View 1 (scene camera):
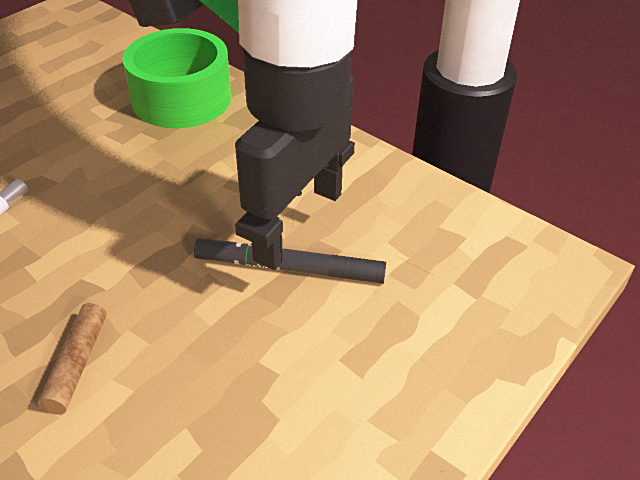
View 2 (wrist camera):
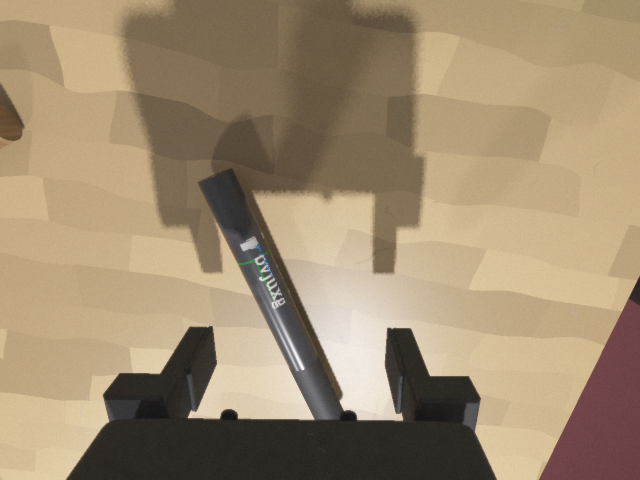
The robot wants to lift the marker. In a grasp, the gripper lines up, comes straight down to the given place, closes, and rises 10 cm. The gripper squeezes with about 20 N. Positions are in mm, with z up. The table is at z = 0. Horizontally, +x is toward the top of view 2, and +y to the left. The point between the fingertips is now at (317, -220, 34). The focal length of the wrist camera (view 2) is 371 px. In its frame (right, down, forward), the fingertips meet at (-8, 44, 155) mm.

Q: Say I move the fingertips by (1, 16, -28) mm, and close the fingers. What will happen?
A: It's held firmly, and lifts cleanly.
